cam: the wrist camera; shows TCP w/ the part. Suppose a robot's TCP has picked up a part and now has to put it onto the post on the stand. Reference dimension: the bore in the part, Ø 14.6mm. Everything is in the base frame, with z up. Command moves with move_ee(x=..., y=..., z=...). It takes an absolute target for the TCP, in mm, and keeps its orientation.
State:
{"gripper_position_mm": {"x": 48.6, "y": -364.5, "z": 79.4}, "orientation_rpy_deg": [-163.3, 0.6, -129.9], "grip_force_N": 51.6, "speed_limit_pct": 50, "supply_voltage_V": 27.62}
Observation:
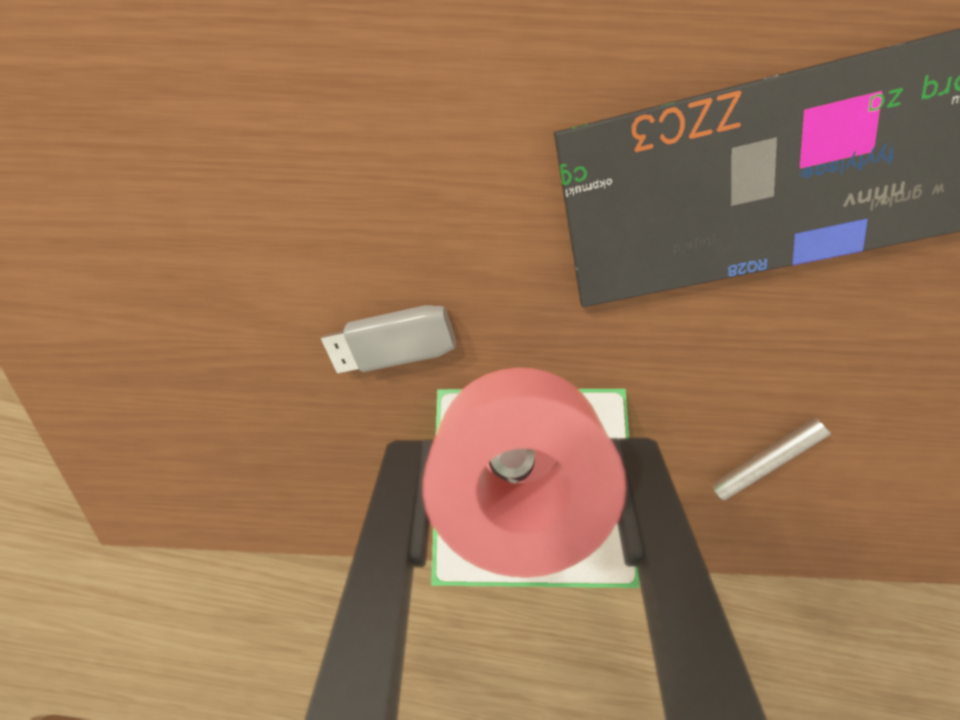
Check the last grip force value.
51.6 N
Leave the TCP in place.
move_ee(x=48.6, y=-364.5, z=79.4)
